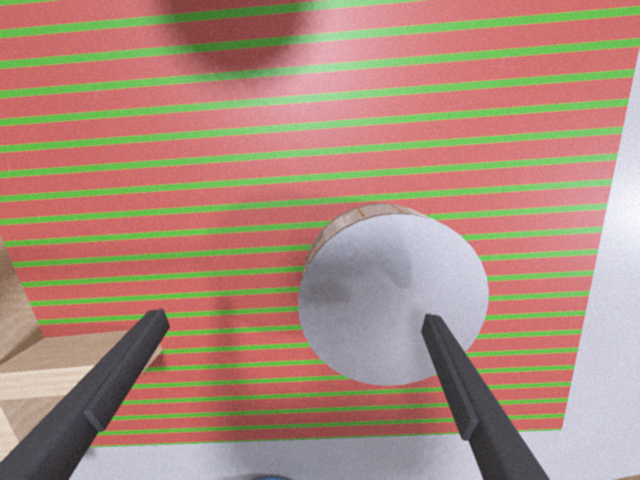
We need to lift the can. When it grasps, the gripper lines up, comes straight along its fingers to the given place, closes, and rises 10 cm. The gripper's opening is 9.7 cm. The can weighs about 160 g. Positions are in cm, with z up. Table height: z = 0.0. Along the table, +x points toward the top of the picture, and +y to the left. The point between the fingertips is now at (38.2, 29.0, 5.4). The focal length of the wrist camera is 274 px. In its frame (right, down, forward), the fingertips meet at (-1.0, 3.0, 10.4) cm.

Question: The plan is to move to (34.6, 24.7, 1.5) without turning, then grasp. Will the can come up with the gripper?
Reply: No
